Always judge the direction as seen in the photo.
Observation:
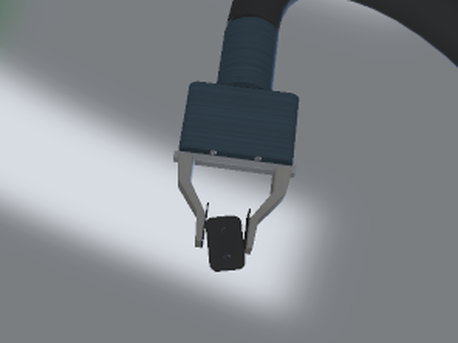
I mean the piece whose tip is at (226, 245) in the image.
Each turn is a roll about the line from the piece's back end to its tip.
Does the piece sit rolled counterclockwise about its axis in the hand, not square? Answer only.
yes
